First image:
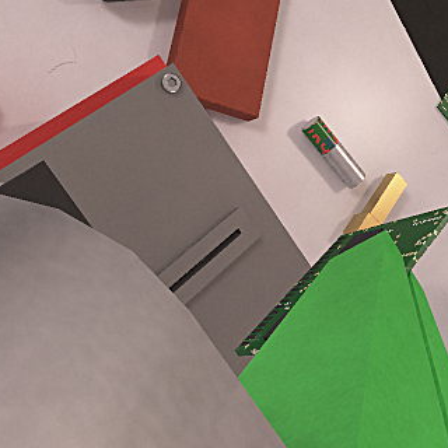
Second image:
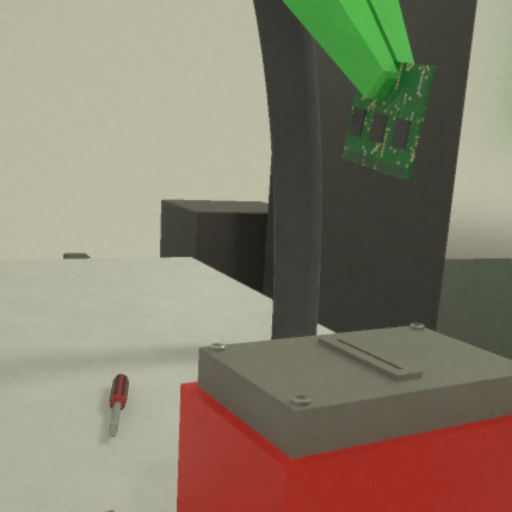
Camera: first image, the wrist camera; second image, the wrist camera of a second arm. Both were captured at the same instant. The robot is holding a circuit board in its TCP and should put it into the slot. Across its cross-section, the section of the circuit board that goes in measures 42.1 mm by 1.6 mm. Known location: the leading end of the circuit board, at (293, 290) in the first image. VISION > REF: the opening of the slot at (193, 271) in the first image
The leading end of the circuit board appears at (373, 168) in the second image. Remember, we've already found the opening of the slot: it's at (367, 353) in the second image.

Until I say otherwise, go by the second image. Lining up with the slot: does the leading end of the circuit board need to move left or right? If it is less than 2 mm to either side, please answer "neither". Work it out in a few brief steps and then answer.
Leading end at (373, 168), slot at (367, 353)
Gap along the axis ≈ 73.7 mm
Pushed straight in, it lands at (356, 348)
Its miss has a component of 11.6 px left
Scale that way ≈ 2.44 px/mm
Offset = 11.6 / 2.44 = 4.8 mm
Answer: right
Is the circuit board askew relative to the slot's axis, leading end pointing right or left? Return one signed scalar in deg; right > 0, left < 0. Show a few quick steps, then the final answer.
Leading end at (373, 168)
30 mm back along its center line: (390, 89)
If it were straight, that would be at (381, 88)
The difference has a component of 9.8 px right
At about 2.66 px/mm, that's 9.8 / 2.66 = 3.7 mm
Its rear end leans asin(3.7 / 30) = 7° that way, so its leading end points left
Answer: -7
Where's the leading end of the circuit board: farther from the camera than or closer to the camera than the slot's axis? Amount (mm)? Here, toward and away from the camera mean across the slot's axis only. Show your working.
The second image: leading end at (373, 168), slot at (367, 353)
The first image: leading end at (293, 290), slot at (193, 271)
Let g be the gap along the axis, d the offset away from the second image's camera, and s the offset to the right in the second image
s ≈ -4.8 mm
In the second image it looks 72.3 mm out along the axis: 0.96 g + 0.28 d = 72.3
In the first image it looks 23.8 mm out along the axis: 0.39 g - 0.92 d - 0.01 s = 23.8
Solving: g = 73.7 mm, d = 5.4 mm
Answer: 5.4 mm farther
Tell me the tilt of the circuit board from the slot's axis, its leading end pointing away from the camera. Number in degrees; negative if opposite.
4
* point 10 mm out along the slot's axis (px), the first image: (206, 271)
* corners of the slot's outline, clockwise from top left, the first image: (139, 313), (238, 228), (241, 233), (143, 319)
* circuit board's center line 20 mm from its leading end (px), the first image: (345, 280)
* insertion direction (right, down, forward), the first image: [-0.59, 0.18, 0.78]
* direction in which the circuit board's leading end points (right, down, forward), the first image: [-0.65, 0.29, 0.71]
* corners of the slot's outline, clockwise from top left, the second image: (334, 339), (339, 339), (403, 368), (399, 369)
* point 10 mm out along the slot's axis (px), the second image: (369, 329)
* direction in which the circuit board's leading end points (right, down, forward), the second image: [-0.17, 0.93, 0.33]
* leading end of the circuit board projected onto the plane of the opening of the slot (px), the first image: (176, 286)
